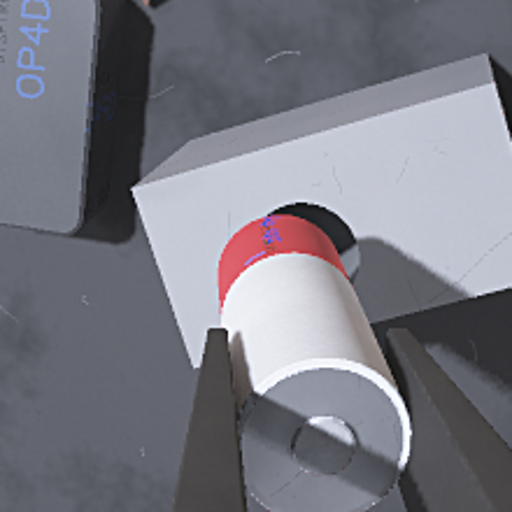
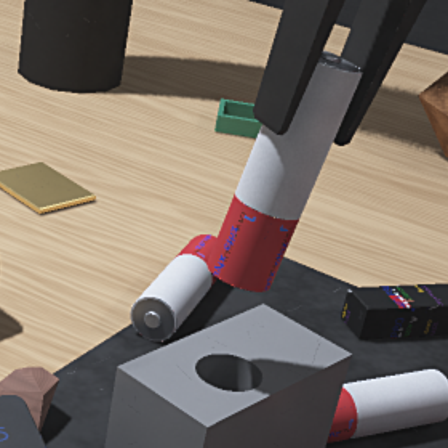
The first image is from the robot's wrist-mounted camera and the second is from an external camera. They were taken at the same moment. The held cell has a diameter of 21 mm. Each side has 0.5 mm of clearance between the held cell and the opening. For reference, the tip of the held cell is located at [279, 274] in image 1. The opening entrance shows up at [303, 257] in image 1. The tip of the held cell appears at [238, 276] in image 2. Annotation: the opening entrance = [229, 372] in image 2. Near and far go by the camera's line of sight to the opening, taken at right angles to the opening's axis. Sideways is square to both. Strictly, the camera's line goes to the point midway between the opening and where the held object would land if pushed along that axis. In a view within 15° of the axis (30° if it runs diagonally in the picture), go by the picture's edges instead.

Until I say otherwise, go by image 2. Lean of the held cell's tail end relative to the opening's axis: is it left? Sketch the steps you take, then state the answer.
Tip at [238, 276]
50 mm back along its center line: [300, 125]
If it were straight, that would be at [270, 123]
The difference has a component of 29.8 px right
At about 3.49 px/mm, that's 29.8 / 3.49 = 8.5 mm
Its tail end leans asin(8.5 / 50) = 10° that way, so its tip points left
Final answer: no
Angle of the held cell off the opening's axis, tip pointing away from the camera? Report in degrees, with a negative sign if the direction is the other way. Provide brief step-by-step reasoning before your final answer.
If it were straight, the held cell would be seen about 63° from end-on
It's seen about 70° from end-on
Its tail end leans 70 - 63 = 7° away from the camera, so its tip points toward the camera
Final answer: -7
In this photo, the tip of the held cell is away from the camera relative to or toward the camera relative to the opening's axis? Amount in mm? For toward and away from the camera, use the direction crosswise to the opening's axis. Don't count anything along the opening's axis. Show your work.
Image 2: tip at [238, 276], opening at [229, 372]
Image 1: tip at [279, 274], opening at [303, 257]
Let g be the gap along the axis, d the offset away from image 2's camera, and s the offset to the right in image 2
s ≈ -3.7 mm
In image 2 it looks 29.7 mm out along the axis: 0.85 g + 0.53 d = 29.7
In image 1 it looks 4.3 mm out along the axis: 0.29 g - 0.93 d + 0.22 s = 4.3
Solving: g = 32.1 mm, d = 4.5 mm
Final answer: away, 4.5 mm
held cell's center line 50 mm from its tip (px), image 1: [306, 381]
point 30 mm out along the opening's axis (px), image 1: [281, 303]
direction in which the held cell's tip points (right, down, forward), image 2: [-0.29, 0.84, 0.47]
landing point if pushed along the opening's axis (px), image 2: [219, 362]
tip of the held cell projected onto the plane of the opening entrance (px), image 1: [303, 228]
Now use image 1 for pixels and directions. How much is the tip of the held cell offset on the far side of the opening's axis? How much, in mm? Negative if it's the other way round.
-5.2
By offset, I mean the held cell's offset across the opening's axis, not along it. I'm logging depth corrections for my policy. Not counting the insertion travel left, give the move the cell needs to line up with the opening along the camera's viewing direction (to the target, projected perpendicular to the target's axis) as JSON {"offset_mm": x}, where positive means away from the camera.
{"offset_mm": 5.2}
